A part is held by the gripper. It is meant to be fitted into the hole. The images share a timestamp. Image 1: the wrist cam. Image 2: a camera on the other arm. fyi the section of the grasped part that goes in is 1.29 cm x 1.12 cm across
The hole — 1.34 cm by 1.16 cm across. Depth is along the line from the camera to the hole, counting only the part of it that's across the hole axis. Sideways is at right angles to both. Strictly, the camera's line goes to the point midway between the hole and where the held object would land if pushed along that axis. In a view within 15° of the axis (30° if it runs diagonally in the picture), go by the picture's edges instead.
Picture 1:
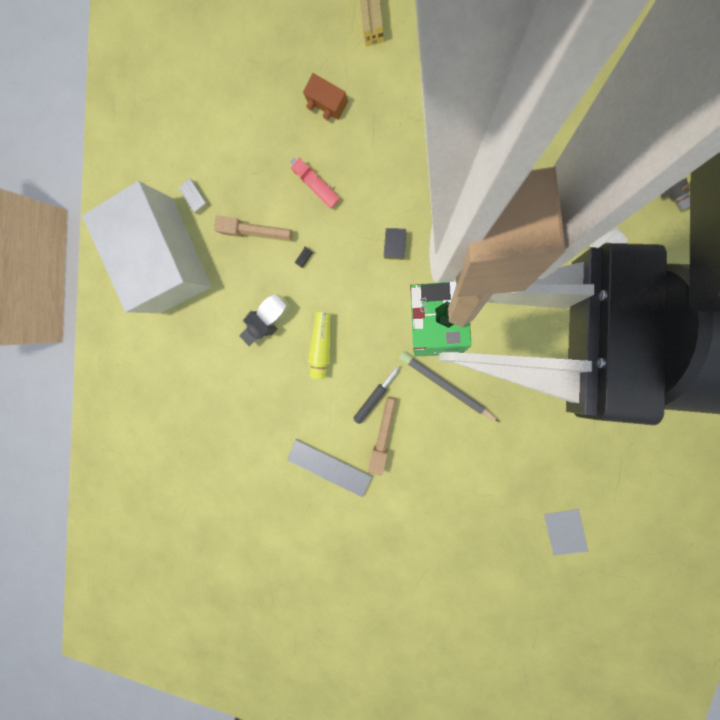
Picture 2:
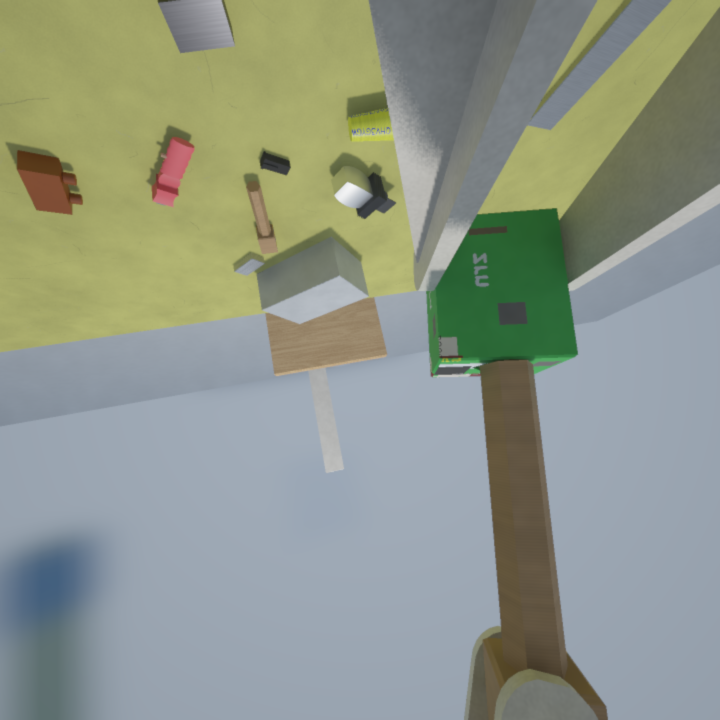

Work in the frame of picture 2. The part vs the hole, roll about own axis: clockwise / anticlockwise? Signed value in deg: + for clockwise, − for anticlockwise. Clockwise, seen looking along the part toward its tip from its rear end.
-1

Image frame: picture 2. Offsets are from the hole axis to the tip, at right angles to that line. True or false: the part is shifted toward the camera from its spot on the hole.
True

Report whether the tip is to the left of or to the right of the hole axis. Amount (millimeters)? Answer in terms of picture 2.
2.1 mm right
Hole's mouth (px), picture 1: (447,314)
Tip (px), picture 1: (460,314)
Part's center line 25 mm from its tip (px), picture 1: (467,300)
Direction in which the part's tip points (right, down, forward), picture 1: [0.18, 0.09, 0.98]
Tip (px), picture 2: (506,364)
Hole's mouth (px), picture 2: (497,366)
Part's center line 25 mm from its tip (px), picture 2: (516,468)
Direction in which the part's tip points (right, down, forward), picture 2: [-0.01, -0.98, 0.21]
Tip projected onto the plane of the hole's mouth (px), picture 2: (505,362)
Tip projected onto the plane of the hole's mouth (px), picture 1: (460,314)
